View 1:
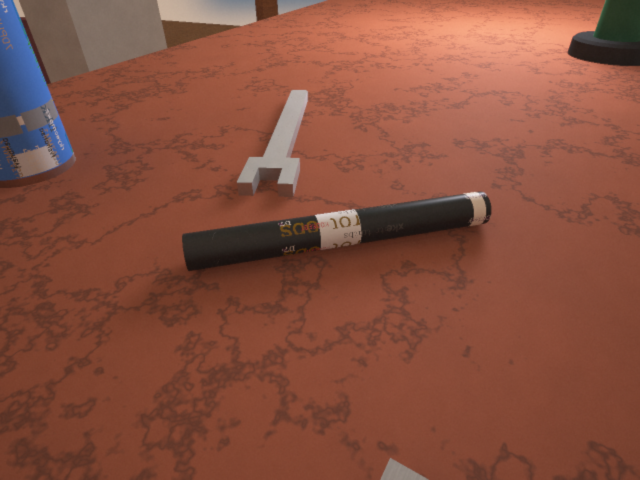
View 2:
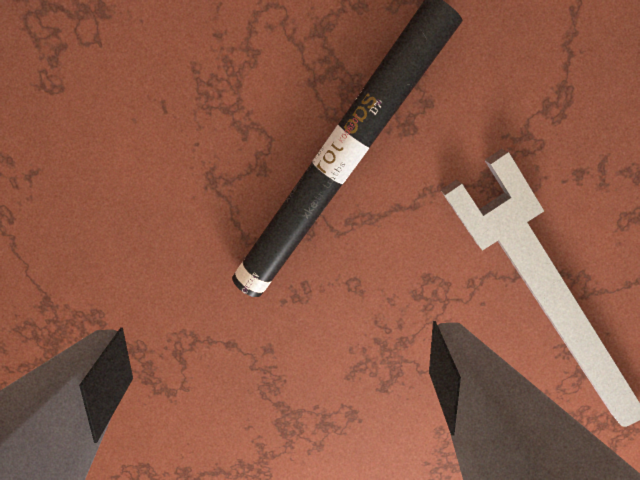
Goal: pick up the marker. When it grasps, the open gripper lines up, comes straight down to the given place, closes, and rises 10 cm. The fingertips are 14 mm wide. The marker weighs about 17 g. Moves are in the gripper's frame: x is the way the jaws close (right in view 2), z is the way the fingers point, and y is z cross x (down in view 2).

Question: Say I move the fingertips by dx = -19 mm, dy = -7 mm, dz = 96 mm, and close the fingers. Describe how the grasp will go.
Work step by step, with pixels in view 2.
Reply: Open fingertips: (165, 205) and (334, 201)
Their height above the table: 12 mm
Way in: a finger hits the marker at (335, 186).
Answer: A finger hits the marker on the way in.

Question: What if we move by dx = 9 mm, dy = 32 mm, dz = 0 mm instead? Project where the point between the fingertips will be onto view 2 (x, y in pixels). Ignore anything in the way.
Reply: (319, 452)

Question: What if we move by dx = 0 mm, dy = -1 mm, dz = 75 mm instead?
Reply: (293, 233)

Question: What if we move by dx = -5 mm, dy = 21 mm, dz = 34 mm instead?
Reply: (276, 342)

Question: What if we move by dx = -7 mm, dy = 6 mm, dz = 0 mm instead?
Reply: (250, 372)
